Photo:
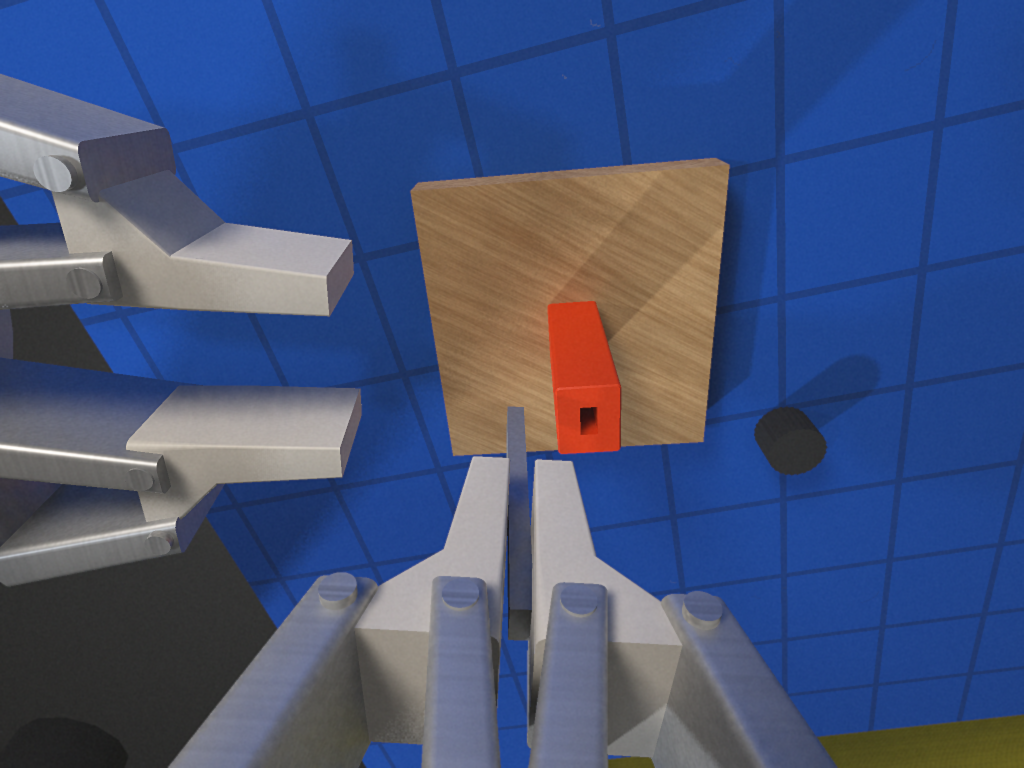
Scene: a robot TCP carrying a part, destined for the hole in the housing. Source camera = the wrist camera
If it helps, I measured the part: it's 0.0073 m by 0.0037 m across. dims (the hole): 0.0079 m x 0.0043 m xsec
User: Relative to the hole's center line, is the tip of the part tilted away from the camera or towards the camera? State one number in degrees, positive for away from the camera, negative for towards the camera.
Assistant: -3
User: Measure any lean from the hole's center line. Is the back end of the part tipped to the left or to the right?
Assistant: right
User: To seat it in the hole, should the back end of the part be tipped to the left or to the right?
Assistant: left
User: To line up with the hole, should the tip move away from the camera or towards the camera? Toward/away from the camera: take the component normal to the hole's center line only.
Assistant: Away
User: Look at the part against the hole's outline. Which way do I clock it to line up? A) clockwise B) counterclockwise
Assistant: B
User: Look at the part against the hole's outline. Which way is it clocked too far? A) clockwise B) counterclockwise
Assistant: A
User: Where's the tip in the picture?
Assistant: (514,420)
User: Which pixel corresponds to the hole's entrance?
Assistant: (588,421)
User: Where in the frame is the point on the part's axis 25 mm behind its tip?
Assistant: (517,496)
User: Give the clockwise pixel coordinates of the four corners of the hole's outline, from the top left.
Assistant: (579,407), (597,406), (597,434), (580,435)
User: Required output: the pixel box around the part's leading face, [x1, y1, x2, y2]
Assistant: [506, 406, 523, 433]
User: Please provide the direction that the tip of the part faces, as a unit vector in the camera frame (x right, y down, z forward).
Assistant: [-0.01, -0.53, 0.85]
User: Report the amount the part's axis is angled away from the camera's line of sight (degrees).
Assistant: 36
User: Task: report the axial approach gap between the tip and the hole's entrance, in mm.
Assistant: 8.1
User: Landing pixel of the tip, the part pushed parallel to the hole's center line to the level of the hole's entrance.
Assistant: (515,401)
